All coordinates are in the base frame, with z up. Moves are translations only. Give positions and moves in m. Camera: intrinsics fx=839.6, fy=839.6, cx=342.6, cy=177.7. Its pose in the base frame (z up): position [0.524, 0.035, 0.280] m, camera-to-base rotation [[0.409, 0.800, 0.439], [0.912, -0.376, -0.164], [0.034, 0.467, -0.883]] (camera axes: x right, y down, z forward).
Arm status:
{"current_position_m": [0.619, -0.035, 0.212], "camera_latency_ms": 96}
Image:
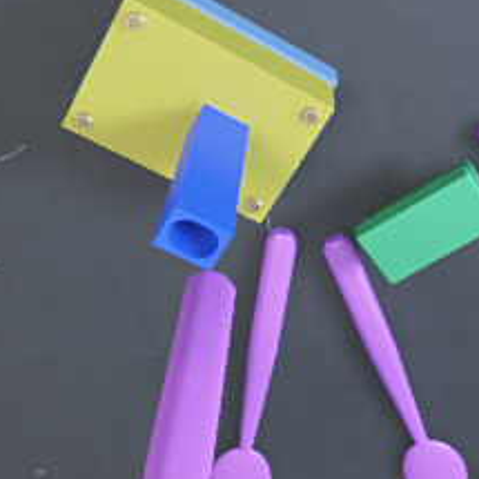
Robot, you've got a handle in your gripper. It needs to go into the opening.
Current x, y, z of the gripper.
[0.619, -0.035, 0.212]
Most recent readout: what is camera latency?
96 ms
